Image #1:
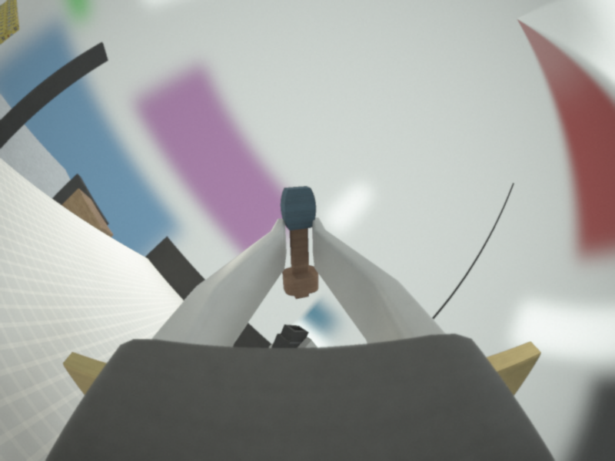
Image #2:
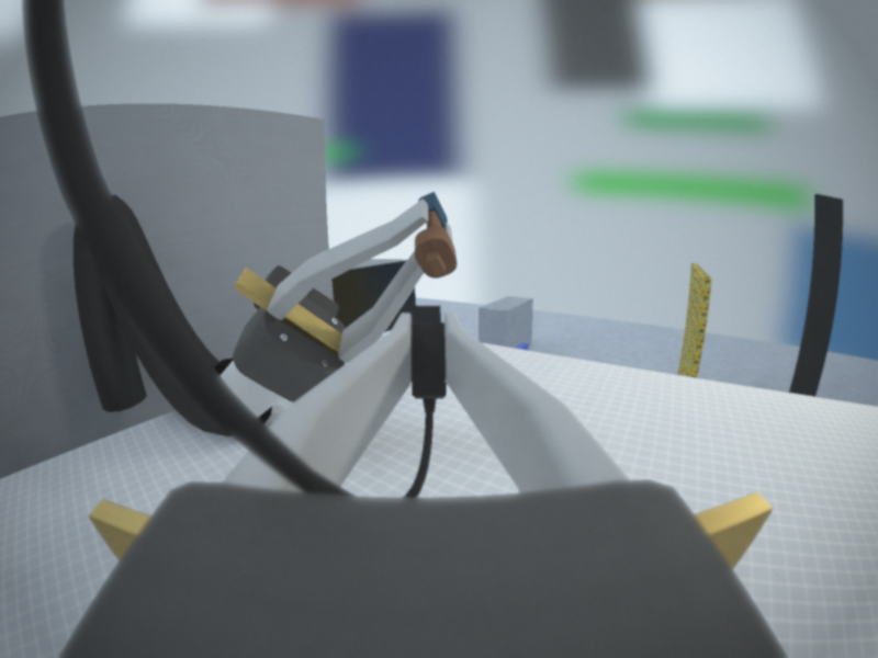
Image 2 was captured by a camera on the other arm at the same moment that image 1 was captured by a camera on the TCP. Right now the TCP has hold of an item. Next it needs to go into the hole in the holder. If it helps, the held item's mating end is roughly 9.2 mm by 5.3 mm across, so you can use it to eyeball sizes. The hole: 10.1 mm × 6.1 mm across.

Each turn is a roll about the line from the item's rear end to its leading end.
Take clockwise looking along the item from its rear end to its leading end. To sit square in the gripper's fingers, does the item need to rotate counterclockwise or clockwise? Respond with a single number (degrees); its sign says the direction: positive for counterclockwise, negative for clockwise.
-17

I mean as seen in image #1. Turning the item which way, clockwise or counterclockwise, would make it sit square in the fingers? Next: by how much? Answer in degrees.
17° clockwise

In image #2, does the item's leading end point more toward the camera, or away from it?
toward

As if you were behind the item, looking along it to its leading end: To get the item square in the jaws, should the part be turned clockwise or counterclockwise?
clockwise
